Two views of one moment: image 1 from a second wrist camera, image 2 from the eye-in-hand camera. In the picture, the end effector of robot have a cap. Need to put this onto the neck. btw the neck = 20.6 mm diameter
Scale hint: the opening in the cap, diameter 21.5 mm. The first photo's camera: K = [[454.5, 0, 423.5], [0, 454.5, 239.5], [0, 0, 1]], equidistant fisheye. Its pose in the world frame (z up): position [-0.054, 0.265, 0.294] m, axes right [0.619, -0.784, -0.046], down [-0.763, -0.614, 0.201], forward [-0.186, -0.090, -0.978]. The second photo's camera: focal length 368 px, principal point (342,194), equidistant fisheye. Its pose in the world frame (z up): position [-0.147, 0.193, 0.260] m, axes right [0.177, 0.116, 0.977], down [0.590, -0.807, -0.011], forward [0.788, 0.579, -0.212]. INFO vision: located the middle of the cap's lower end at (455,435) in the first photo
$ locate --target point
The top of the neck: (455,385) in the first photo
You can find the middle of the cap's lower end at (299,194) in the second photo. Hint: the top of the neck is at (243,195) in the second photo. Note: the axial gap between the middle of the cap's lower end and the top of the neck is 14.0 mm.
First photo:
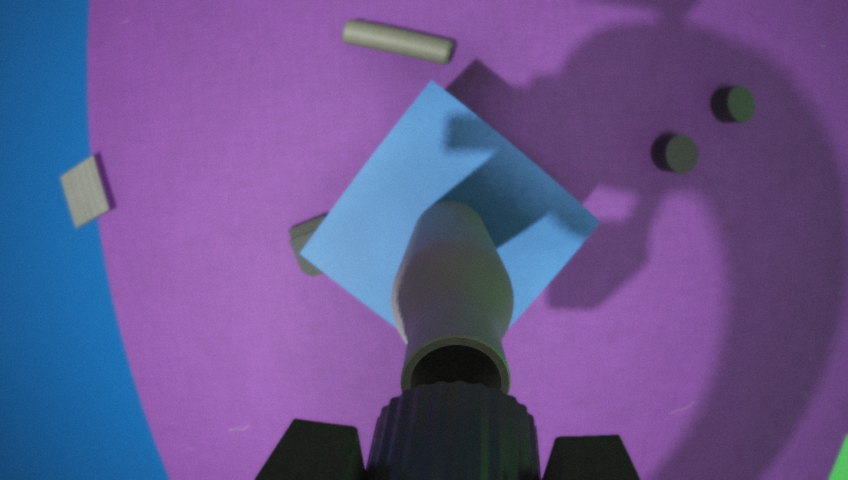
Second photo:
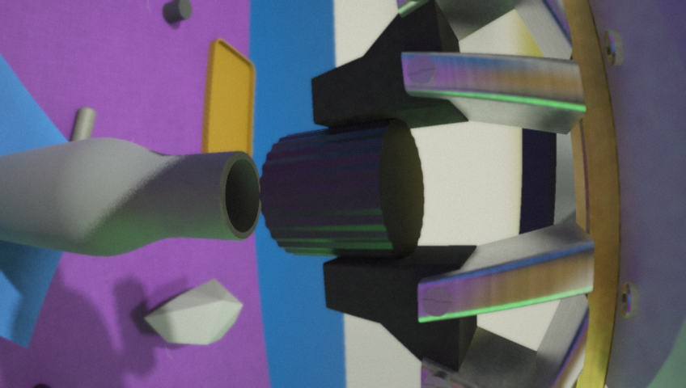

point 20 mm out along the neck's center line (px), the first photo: (457,451)
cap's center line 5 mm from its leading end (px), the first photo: (454,460)
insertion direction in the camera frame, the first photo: [0.05, -0.20, 0.98]
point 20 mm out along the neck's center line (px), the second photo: (328,194)
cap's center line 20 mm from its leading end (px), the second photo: (387,188)
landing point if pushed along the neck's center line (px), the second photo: (240,195)
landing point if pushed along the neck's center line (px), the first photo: (454,392)

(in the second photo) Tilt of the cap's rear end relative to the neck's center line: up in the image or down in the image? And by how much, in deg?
up, 2.6 degrees

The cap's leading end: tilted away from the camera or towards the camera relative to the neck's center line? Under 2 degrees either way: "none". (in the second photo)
away

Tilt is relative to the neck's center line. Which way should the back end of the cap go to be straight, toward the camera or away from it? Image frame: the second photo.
Away from the camera, by 16.1°.

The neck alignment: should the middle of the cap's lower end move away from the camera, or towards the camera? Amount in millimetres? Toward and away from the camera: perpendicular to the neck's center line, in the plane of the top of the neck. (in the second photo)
away, 1.5 mm

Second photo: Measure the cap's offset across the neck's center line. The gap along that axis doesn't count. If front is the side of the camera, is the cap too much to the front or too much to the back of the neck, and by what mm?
Too much to the front, 1.5 mm.

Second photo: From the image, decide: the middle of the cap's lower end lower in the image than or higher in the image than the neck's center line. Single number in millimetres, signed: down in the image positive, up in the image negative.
-0.1
